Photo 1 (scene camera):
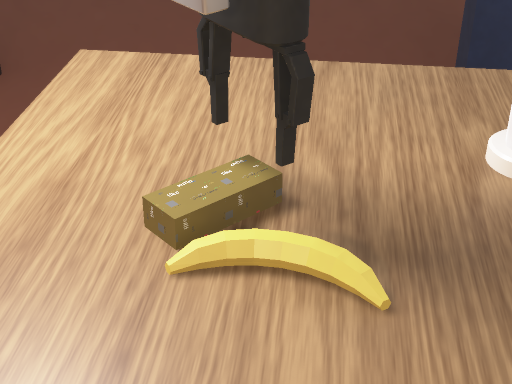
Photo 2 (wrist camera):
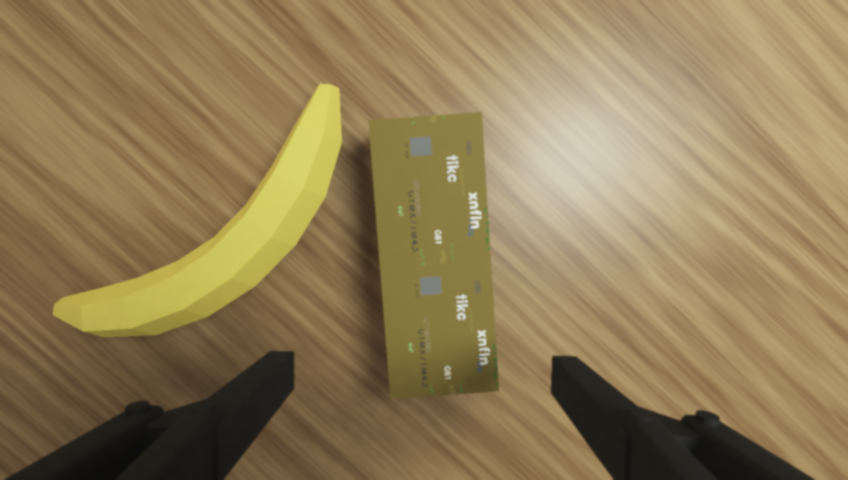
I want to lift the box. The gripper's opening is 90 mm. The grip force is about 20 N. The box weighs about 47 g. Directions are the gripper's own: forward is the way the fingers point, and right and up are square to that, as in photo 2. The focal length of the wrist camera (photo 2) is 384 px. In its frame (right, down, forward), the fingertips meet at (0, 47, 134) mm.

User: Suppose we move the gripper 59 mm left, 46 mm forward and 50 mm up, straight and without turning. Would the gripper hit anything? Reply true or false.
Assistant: true

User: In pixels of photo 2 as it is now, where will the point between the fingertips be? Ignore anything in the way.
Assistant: (298, 224)

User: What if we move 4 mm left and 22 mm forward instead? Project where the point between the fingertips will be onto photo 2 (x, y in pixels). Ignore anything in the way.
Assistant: (412, 351)

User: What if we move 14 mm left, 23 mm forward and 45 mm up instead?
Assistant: (391, 239)

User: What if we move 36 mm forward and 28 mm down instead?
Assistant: (422, 400)

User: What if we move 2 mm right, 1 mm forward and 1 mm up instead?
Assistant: (428, 370)
